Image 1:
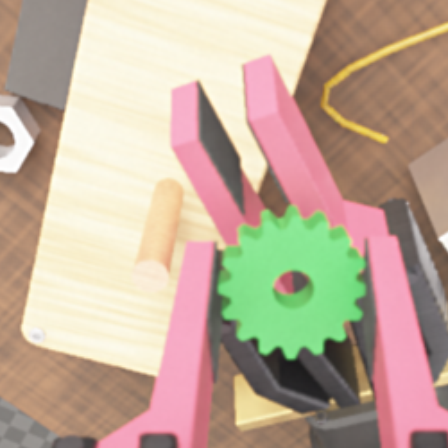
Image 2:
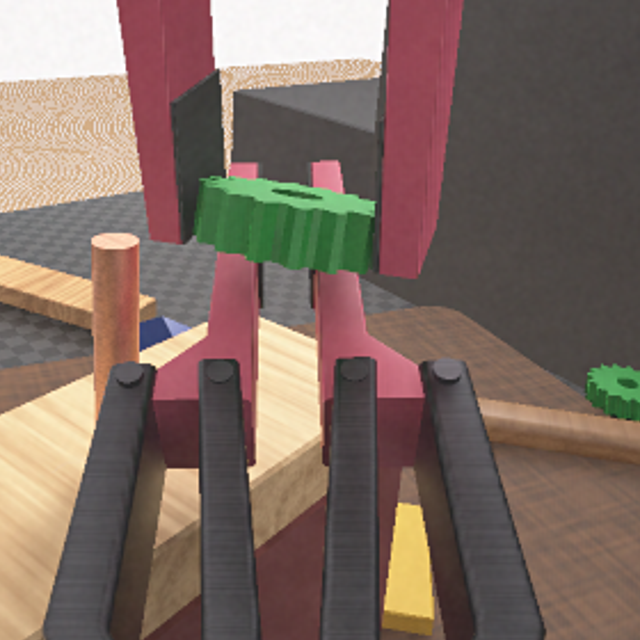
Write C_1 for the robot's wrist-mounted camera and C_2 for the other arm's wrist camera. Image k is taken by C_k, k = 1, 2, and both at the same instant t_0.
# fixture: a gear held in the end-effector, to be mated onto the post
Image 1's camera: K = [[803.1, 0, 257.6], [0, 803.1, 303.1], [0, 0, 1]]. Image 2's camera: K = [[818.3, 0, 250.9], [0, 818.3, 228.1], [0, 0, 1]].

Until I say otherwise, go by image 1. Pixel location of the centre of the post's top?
(150, 276)

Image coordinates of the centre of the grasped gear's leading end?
(290, 275)

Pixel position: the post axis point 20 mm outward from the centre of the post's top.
(140, 321)

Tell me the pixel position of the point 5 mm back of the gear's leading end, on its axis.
(291, 282)

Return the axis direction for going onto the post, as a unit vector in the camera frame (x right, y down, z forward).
[0.00, -0.53, 0.85]

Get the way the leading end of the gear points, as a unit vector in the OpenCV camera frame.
[-0.04, -0.35, 0.94]

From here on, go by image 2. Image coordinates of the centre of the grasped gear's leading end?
(288, 248)

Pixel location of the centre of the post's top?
(115, 240)

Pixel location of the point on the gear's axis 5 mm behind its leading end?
(292, 220)

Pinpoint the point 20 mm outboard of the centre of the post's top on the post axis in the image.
(114, 138)

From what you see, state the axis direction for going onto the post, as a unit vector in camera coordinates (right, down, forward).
[-0.05, 0.94, 0.34]

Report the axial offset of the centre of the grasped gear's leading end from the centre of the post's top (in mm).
4.1 mm

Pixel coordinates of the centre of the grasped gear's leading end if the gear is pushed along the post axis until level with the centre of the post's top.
(286, 269)

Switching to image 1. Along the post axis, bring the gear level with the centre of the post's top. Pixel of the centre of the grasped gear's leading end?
(289, 267)

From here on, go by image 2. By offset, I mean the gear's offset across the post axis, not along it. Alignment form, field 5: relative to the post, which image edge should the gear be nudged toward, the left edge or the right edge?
Left edge

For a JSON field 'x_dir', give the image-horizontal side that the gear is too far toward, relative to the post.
right

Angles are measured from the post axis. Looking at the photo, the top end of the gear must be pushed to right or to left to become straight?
left

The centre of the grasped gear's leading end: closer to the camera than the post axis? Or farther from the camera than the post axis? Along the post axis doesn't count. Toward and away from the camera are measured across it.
Closer

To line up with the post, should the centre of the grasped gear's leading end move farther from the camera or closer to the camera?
Farther

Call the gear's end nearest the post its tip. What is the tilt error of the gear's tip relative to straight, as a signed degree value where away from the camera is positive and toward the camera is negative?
-9°

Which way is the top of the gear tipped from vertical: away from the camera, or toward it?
away
